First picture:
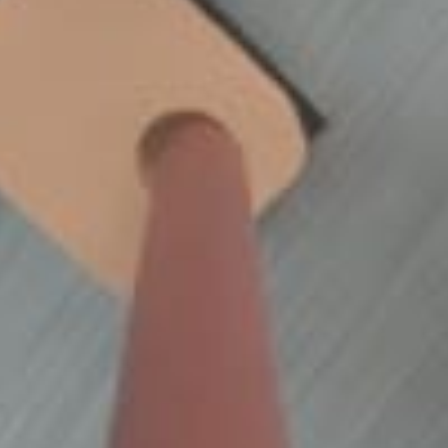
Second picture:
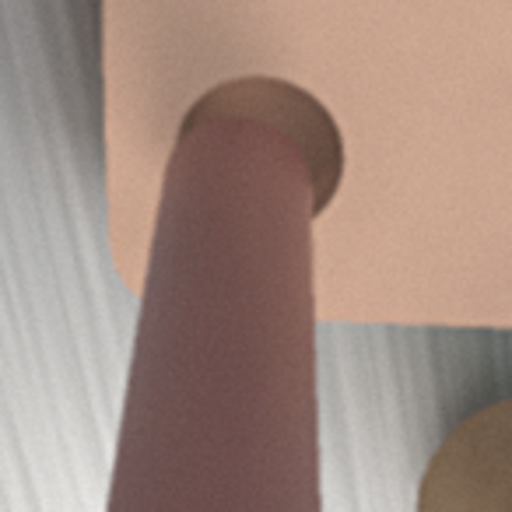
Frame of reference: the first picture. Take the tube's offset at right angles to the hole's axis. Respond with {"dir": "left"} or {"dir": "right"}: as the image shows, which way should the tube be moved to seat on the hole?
{"dir": "left"}
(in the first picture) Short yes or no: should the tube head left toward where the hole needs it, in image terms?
Yes
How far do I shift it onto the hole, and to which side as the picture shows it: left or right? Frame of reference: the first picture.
2.5 mm to the left
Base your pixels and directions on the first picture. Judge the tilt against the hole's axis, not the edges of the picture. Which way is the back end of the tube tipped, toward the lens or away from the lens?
Toward the lens
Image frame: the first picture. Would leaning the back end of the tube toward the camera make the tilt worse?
Yes
